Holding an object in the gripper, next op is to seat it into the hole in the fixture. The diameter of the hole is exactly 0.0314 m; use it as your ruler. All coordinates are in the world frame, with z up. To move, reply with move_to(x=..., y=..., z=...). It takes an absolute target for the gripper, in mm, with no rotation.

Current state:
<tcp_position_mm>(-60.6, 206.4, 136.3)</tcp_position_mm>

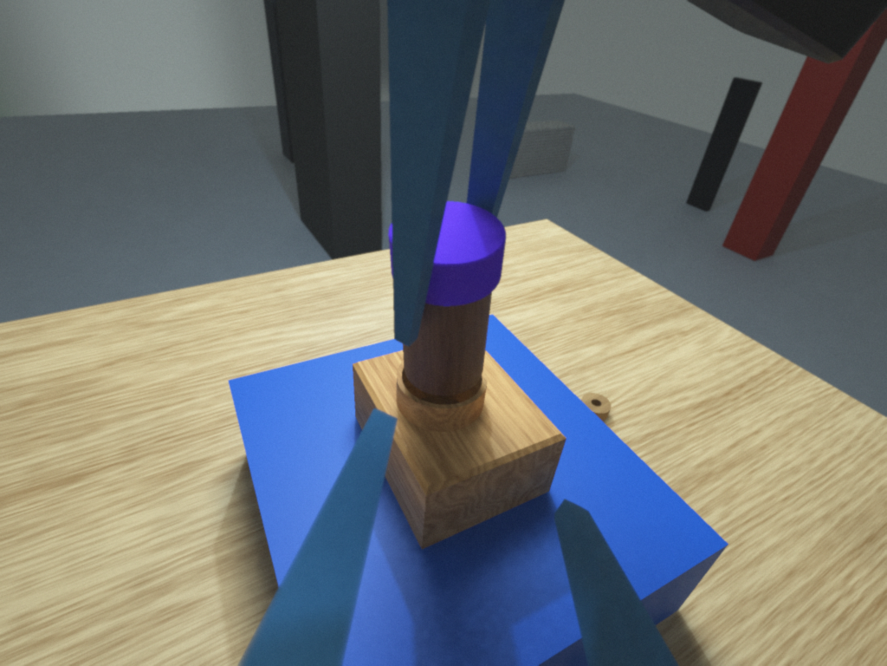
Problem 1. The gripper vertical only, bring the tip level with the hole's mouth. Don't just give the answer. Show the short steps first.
Now at (-60.6, 206.4, 136.3)
Move by (0.0, 0.0, -5.9)
x: -60.6 + 0.0 = -60.6
y: 206.4 + 0.0 = 206.4
z: 136.3 - 5.9 = 130.4
Final answer: move_to(x=-60.6, y=206.4, z=130.4)
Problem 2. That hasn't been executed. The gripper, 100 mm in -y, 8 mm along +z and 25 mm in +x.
move_to(x=-35.6, y=106.4, z=144.3)
